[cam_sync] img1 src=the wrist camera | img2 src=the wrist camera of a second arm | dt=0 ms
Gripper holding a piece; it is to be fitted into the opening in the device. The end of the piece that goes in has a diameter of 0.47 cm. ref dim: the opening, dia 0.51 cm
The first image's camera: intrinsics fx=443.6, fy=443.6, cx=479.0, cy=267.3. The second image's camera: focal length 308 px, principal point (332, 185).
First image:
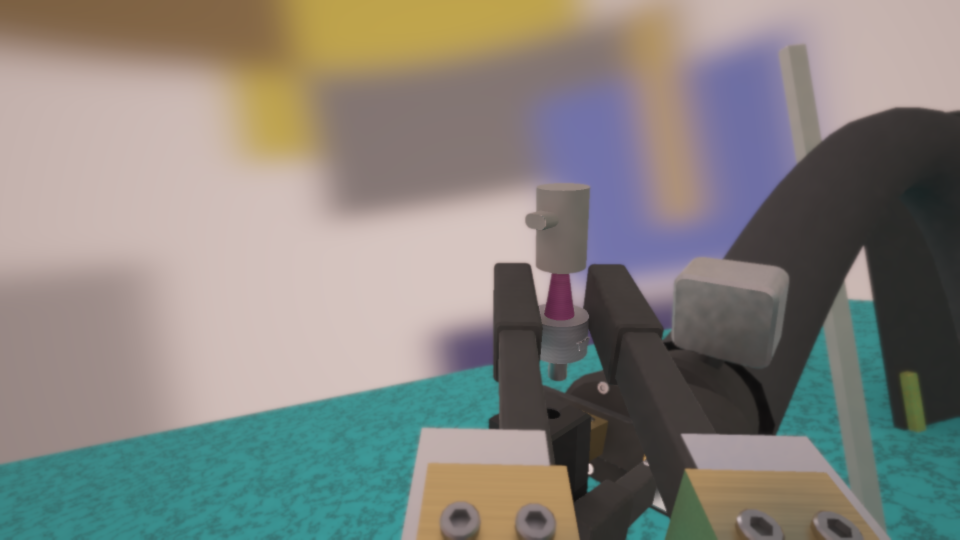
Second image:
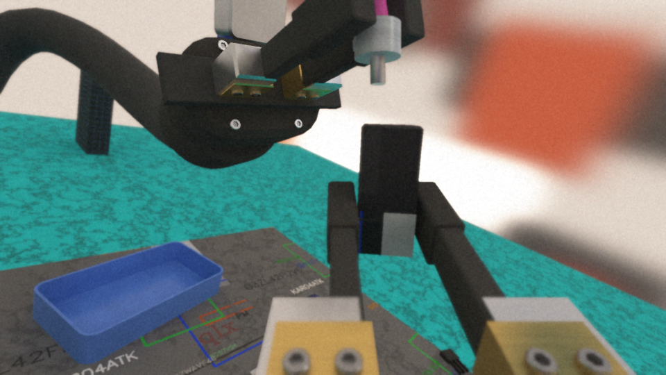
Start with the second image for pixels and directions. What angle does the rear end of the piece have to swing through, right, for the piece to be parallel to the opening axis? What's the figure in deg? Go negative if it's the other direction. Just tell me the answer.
4
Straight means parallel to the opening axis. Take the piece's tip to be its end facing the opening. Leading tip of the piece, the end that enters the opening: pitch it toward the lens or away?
Away
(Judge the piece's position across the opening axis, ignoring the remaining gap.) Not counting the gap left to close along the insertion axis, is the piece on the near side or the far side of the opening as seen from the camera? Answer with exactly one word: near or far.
far
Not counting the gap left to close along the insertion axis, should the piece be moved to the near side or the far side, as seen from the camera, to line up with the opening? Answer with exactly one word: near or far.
near
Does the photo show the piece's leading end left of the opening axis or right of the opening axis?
Left
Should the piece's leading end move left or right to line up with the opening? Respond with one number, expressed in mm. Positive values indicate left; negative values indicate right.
-3.0
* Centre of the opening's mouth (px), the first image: (550, 413)
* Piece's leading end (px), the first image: (557, 376)
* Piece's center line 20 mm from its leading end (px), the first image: (559, 302)
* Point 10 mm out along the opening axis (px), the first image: (551, 377)
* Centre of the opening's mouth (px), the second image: (385, 124)
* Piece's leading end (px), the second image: (377, 84)
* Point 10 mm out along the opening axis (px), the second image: (387, 90)
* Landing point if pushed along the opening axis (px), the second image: (375, 124)
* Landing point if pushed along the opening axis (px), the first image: (555, 419)
